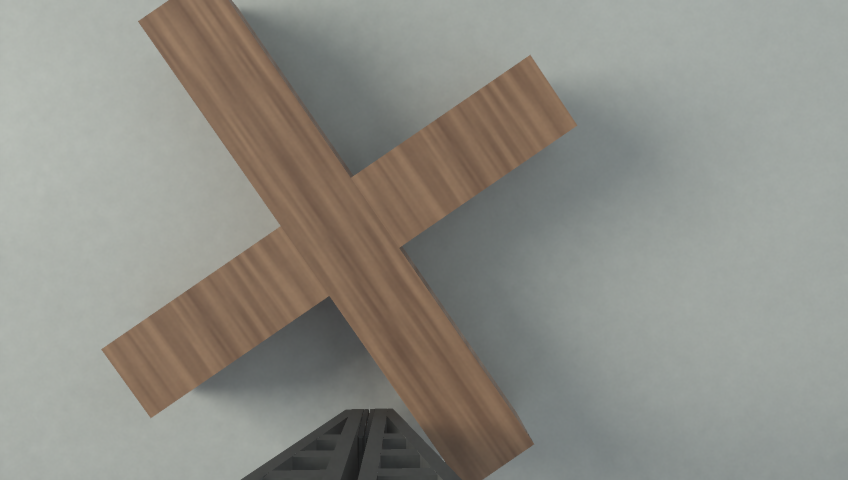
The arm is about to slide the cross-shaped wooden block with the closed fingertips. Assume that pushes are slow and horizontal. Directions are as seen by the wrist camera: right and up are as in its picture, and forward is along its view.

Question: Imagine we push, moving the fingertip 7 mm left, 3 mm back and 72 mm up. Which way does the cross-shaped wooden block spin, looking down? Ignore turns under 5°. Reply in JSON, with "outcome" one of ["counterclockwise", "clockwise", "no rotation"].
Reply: {"outcome": "no rotation"}

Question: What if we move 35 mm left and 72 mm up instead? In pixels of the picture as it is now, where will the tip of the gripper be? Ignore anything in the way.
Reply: (226, 142)

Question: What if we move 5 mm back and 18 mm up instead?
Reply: (367, 369)

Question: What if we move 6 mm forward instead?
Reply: (371, 429)
